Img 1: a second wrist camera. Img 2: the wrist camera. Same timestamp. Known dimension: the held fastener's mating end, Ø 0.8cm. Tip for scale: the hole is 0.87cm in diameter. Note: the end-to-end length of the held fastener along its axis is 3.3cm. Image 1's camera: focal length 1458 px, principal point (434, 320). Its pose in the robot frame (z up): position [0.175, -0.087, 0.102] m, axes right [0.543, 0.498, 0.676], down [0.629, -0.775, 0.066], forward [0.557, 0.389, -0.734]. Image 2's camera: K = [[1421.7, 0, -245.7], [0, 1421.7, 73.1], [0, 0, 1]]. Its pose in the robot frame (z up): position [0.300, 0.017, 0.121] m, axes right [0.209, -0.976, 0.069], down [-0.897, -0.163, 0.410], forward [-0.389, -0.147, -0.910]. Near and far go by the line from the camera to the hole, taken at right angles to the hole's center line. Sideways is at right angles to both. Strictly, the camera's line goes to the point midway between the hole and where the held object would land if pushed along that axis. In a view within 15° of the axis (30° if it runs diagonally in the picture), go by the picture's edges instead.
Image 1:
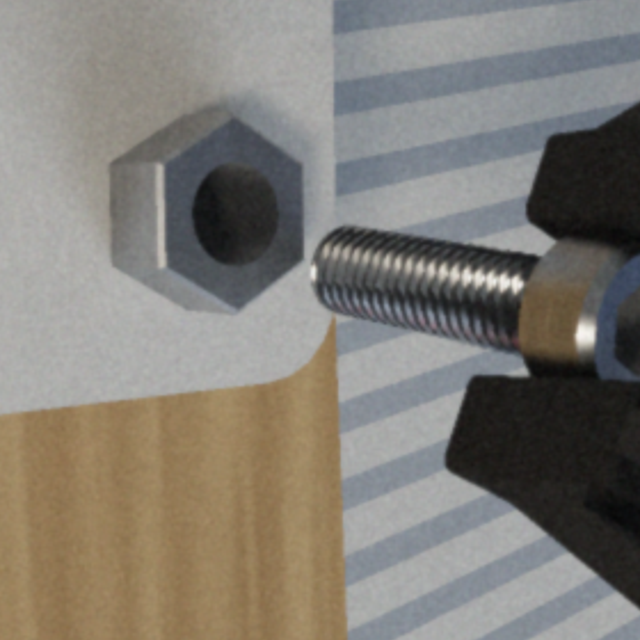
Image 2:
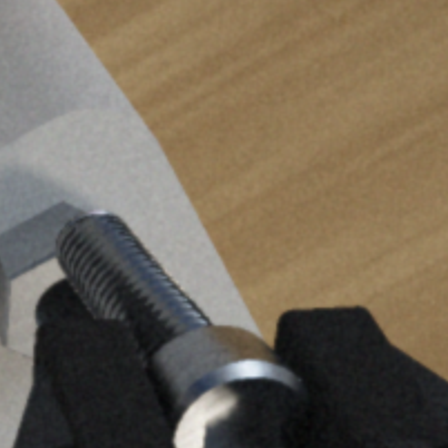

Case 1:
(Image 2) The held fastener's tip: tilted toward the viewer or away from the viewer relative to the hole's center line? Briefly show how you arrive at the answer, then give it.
If it were straight, the held fastener would be seen about 35° from end-on
It's seen about 34° from end-on
Its rear end leans 35 - 34 = 1° toward the viewer, so its tip points away from the viewer
So: Away

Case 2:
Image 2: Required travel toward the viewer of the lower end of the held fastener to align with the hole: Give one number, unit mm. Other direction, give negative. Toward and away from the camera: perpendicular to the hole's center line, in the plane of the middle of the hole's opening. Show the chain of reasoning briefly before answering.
Image 2: tip at (92, 244), hole at (76, 310)
Image 1: tip at (343, 269), hole at (236, 214)
Let g be the gap along the axis, d the offset away from image 2's camera, and s the offset to the right in image 2
s ≈ 4.4 mm
In image 2 it looks -5.1 mm out along the axis: 0.61 g + 0.79 d - 0.02 s = -5.1
In image 1 it looks 9.2 mm out along the axis: 0.57 g - 0.82 d - 0.01 s = 9.2
Solving: g = 3.4 mm, d = -8.9 mm
So: -8.9

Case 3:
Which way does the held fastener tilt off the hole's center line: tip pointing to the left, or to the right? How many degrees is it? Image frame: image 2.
Left, 5°
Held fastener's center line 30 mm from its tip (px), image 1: (614, 323)
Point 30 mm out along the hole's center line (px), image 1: (488, 220)
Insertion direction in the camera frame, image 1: [-0.68, -0.07, 0.73]
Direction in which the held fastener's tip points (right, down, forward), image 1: [-0.69, -0.15, 0.70]
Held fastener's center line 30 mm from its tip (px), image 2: (226, 418)
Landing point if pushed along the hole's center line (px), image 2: (82, 226)
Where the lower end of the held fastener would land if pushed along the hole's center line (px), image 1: (319, 267)

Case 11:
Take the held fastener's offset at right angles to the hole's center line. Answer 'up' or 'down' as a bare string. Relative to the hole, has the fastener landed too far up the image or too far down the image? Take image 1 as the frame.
down

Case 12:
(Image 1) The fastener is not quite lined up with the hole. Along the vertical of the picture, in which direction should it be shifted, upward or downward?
Upward
